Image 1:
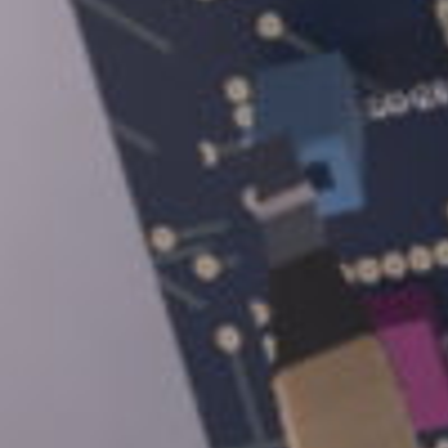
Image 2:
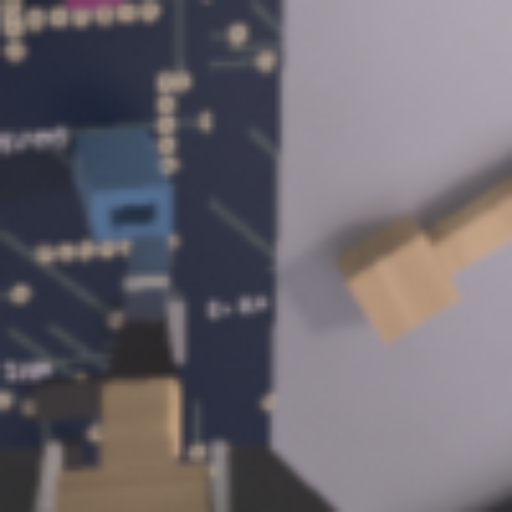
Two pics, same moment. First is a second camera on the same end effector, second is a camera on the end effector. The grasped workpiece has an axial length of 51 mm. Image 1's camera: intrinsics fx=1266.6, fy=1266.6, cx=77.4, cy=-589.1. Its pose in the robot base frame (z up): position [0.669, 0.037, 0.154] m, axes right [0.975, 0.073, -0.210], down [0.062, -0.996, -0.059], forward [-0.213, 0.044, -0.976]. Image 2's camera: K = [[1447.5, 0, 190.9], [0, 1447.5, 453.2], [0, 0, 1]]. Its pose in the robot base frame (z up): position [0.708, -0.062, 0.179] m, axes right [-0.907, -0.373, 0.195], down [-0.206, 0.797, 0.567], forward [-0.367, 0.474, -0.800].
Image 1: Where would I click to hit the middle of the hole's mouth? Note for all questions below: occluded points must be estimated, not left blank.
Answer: [303, 180]
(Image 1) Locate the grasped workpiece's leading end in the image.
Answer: [270, 149]
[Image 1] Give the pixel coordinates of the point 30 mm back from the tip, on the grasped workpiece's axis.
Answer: [348, 425]
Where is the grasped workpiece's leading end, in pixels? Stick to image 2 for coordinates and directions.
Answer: [150, 242]
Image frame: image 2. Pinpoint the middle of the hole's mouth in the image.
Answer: [132, 215]
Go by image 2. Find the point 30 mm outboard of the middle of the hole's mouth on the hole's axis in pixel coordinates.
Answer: [196, 385]
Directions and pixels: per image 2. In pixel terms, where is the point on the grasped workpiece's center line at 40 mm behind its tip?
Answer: [136, 497]
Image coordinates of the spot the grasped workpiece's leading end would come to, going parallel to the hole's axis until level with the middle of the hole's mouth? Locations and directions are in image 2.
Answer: [149, 240]
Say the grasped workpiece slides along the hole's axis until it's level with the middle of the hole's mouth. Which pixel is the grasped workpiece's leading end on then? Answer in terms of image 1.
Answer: [271, 146]
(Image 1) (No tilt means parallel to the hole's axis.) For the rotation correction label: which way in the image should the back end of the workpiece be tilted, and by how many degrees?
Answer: Left, 10.3°
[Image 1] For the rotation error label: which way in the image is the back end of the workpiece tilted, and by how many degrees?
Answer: Right, 10.3°
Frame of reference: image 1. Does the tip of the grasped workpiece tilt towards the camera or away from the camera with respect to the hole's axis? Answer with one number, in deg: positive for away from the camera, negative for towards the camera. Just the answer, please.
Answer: 4.6
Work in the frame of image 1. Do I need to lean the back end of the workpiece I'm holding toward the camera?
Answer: No.
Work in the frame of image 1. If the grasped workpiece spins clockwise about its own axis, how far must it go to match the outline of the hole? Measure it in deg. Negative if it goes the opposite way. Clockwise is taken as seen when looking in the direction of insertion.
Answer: 4.1
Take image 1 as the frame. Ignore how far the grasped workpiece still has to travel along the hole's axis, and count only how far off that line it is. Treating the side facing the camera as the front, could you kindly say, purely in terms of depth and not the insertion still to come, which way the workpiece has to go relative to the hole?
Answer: Toward the back
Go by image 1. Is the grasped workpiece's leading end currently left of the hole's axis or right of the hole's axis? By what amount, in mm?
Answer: Left, 2.5 mm
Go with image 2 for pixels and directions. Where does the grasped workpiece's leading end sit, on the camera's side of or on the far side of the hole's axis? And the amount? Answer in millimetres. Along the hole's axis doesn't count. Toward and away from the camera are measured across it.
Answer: Far side, 3.1 mm
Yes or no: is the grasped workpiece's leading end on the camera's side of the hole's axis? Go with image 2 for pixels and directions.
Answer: No
